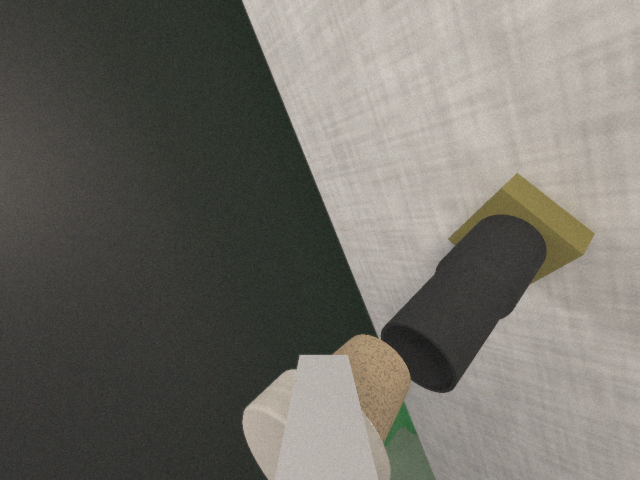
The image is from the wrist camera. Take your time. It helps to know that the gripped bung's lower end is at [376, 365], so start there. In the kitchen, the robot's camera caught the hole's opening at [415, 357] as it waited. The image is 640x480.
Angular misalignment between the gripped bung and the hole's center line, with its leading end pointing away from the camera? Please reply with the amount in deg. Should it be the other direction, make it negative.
11
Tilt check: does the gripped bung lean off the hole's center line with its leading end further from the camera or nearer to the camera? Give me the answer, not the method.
Further
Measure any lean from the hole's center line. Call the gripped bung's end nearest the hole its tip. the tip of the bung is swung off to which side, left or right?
left
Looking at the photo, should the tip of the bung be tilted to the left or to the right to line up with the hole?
To the right.
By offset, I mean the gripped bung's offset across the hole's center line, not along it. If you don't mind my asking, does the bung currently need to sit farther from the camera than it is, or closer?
farther
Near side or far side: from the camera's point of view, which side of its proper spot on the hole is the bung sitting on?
Near side
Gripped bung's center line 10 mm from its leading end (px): [362, 384]
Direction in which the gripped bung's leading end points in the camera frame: [0.62, -0.37, 0.69]
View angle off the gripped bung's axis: 53°
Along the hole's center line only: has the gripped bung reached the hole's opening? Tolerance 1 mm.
No
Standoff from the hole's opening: 16 mm
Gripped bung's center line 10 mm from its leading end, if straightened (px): [359, 385]
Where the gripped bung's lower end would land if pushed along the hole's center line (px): [401, 338]
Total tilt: 12°
